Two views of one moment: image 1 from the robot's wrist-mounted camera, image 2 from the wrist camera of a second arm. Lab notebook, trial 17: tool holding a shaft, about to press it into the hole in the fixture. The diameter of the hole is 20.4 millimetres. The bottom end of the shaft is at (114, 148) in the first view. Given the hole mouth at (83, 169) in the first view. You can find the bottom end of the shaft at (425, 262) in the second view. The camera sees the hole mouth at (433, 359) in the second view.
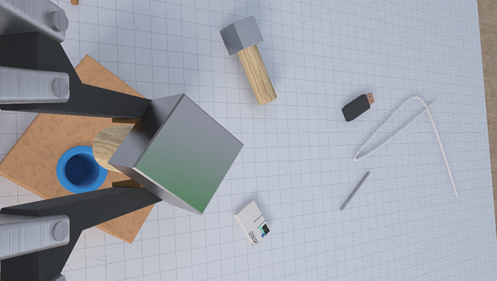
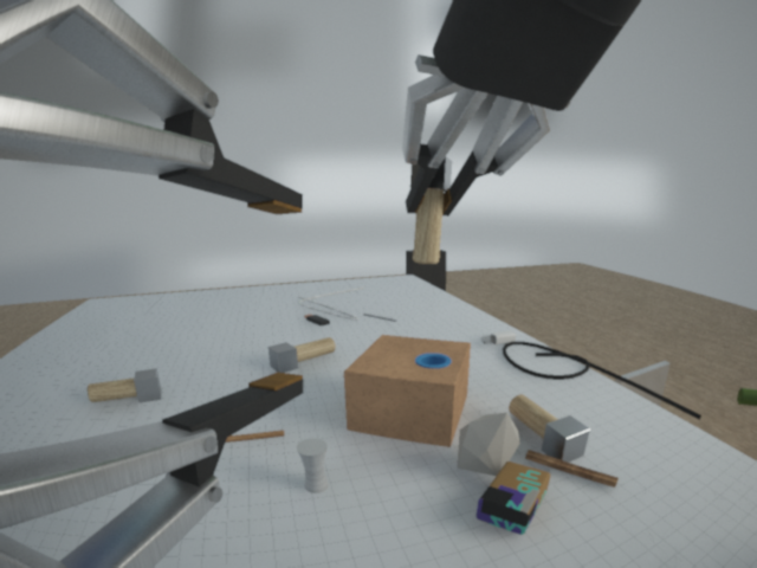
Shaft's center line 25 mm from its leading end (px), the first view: (132, 149)
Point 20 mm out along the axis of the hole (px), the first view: (90, 169)
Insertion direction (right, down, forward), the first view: [-0.55, 0.07, 0.83]
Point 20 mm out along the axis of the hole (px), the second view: (433, 336)
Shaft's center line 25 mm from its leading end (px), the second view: (428, 229)
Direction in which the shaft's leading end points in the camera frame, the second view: [-0.06, 0.98, 0.18]
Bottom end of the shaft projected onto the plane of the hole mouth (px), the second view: (424, 362)
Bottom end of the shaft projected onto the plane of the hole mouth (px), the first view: (78, 155)
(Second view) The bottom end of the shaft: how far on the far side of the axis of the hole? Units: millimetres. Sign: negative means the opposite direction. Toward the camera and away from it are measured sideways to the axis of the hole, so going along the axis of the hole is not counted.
-5.7
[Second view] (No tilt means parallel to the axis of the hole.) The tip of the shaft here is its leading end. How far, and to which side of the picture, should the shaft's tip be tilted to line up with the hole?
4° to the right
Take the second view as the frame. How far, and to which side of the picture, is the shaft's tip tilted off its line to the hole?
4° to the left
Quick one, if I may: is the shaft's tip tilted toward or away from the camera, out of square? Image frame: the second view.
Toward
